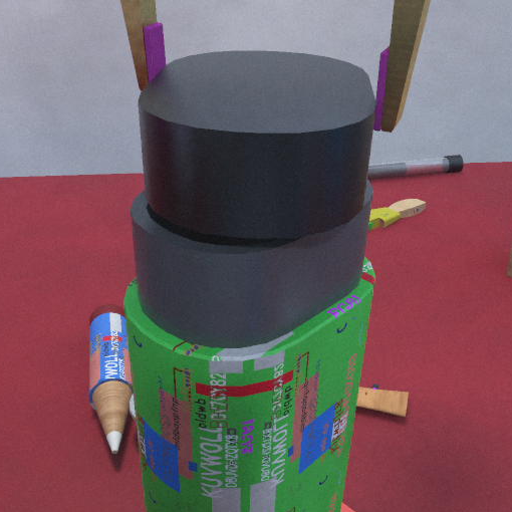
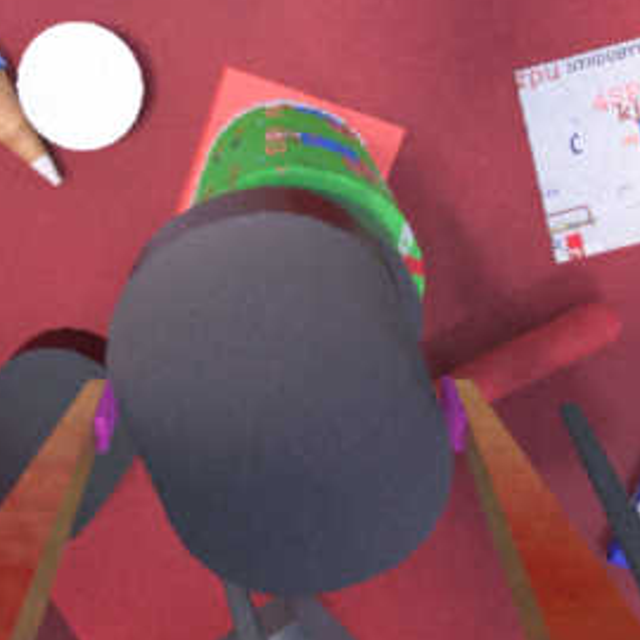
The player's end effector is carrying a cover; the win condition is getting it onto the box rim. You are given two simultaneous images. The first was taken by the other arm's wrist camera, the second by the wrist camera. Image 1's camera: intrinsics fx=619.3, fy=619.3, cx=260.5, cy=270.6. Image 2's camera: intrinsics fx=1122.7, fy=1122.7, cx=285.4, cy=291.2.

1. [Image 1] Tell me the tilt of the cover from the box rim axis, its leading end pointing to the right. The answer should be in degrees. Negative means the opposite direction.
0
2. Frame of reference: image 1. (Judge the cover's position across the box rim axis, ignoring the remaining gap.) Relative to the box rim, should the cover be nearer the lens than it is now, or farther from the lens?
Nearer
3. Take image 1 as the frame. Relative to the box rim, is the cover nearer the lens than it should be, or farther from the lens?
Farther
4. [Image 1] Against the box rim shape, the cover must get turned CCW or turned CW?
CW
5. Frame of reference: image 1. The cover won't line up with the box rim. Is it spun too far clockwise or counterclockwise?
It's spun 39° too far counterclockwise.
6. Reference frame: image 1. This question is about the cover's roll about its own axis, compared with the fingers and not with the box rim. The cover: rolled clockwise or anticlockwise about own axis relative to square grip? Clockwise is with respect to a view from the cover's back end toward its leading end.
anticlockwise
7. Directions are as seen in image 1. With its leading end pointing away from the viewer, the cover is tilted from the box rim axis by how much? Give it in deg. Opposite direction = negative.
0
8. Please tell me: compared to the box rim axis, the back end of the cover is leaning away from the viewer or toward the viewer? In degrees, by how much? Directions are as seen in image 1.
0°
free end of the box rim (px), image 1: [257, 194]
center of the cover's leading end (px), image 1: [259, 172]
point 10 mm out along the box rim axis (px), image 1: [258, 151]
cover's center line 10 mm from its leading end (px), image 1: [260, 129]
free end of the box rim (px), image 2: [285, 374]
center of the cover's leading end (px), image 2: [281, 368]
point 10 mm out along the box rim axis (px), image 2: [286, 396]
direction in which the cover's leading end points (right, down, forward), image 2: [-0.02, -0.29, 0.96]
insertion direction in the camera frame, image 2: [-0.02, -0.29, 0.96]
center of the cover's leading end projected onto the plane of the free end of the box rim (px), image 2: [280, 360]
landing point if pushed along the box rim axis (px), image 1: [258, 189]
